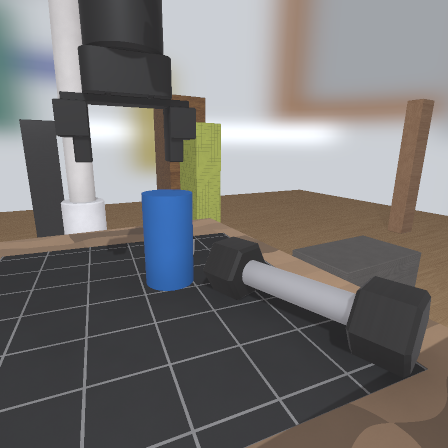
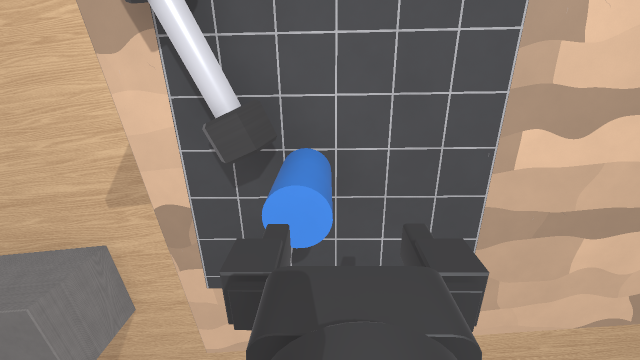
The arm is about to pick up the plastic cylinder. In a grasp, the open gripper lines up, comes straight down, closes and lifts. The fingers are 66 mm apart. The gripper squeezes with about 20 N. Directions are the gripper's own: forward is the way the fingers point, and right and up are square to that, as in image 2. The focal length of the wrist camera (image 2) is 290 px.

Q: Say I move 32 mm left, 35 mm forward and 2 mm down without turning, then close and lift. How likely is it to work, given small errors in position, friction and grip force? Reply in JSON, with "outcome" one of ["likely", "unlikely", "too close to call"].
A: {"outcome": "likely"}

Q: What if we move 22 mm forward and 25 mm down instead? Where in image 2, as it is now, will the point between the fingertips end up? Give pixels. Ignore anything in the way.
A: (343, 253)

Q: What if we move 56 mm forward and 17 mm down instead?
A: (341, 219)

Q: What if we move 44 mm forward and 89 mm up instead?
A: (343, 79)

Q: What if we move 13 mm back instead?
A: (346, 253)

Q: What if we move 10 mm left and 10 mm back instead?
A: (329, 249)

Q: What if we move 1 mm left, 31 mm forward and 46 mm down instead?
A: (340, 268)

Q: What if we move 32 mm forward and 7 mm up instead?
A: (343, 205)
